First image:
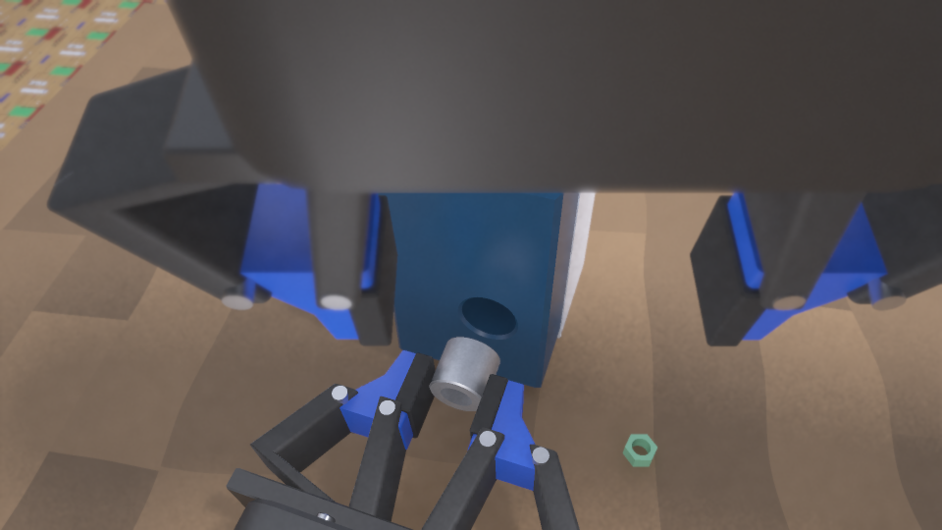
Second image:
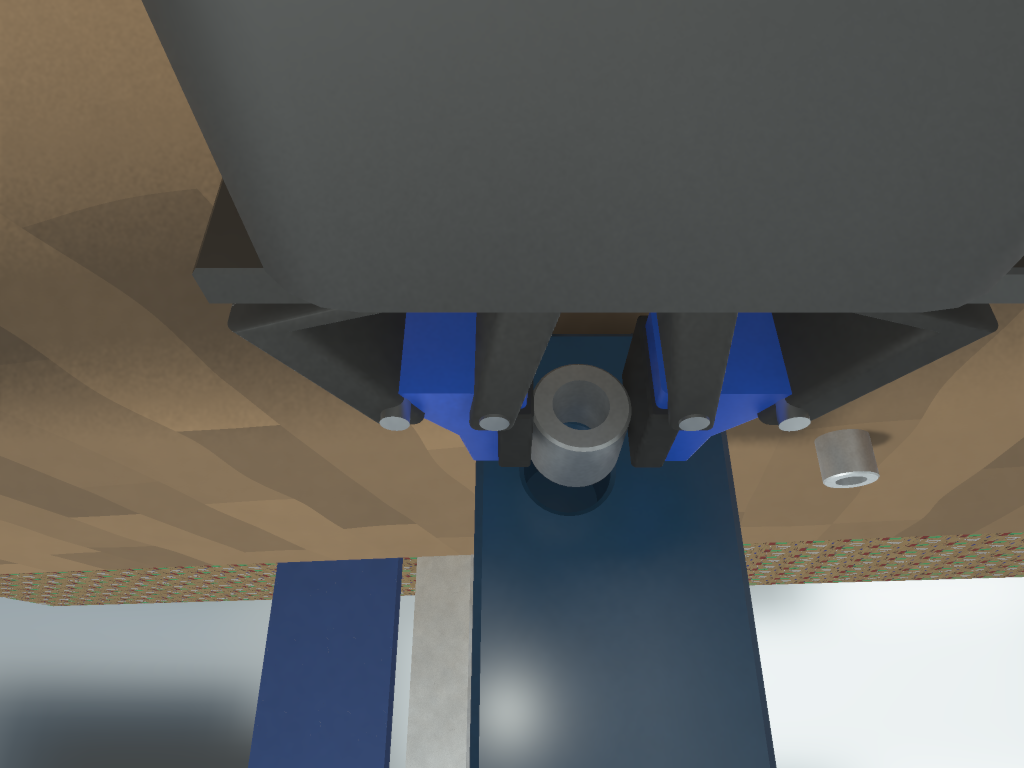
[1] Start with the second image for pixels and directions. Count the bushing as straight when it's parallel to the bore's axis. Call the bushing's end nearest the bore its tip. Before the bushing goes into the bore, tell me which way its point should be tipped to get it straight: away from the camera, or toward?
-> Away

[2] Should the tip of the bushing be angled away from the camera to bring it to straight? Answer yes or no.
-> yes
